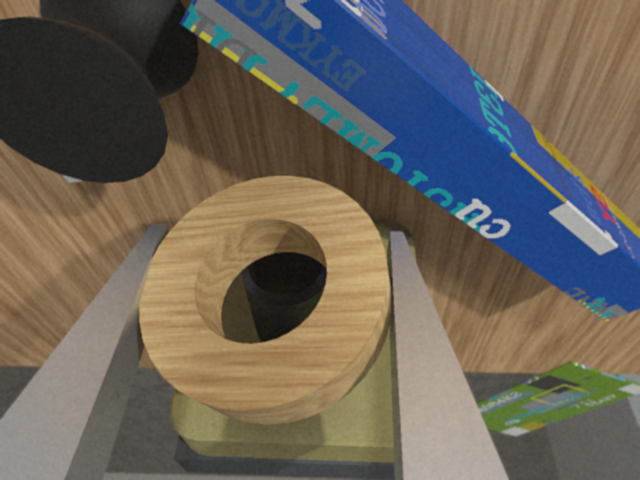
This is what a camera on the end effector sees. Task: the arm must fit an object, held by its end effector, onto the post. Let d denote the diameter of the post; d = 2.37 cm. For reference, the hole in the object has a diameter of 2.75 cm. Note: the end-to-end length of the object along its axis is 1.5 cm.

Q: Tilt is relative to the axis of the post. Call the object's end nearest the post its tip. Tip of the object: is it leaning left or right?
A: Right.

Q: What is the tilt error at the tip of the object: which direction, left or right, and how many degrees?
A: Right, 10.9°

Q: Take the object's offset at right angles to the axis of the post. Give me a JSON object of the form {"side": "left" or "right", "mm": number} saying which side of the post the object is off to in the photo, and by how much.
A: {"side": "left", "mm": 3}

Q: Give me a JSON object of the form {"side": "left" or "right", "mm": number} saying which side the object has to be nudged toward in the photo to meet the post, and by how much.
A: {"side": "right", "mm": 3}

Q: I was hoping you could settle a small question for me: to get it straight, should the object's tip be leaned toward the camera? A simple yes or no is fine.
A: Yes

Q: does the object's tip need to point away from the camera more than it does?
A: no

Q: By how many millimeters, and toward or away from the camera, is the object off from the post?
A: 17 mm toward the camera.
